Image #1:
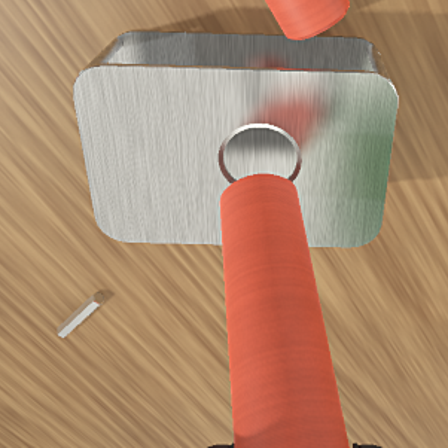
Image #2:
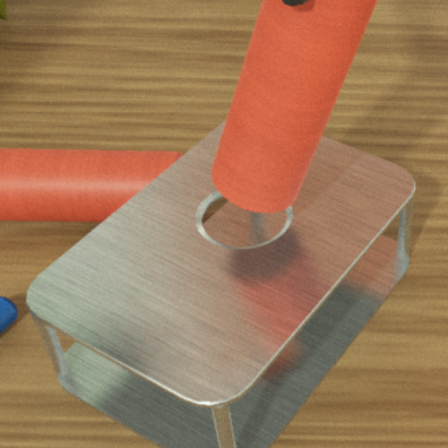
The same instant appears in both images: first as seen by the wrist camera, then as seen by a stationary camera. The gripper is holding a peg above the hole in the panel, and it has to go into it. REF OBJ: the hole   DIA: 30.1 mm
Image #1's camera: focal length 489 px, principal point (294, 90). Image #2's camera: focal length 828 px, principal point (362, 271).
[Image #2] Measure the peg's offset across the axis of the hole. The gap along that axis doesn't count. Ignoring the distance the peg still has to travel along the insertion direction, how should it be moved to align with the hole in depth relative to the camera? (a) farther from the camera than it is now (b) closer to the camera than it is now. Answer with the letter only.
a
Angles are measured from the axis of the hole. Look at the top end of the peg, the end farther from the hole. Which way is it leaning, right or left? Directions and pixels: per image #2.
Right
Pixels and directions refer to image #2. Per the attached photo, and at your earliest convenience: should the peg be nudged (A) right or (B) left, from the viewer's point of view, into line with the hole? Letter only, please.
B
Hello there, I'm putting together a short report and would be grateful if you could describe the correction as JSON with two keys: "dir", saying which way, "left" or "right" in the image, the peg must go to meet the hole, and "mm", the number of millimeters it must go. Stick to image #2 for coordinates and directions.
{"dir": "left", "mm": 4.3}
